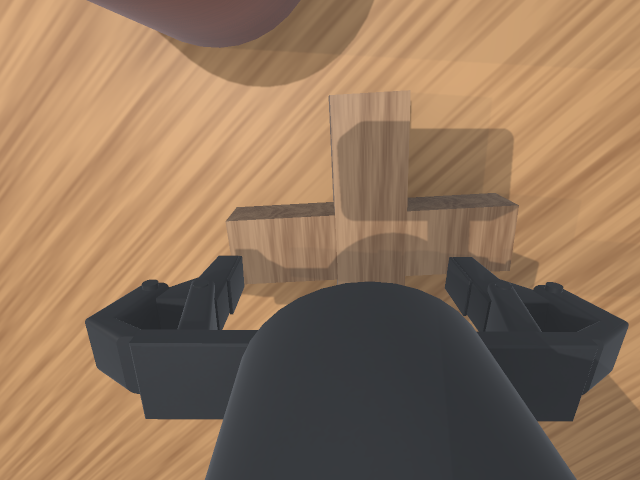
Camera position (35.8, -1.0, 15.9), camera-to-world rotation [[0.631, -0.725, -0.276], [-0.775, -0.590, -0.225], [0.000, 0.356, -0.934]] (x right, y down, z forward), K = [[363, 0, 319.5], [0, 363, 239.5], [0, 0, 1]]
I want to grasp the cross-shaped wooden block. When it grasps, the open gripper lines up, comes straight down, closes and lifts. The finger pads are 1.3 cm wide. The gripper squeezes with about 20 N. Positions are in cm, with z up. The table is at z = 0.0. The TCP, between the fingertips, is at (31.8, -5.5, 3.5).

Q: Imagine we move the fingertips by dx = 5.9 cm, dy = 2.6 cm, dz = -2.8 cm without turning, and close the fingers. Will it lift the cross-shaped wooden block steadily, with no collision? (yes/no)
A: yes
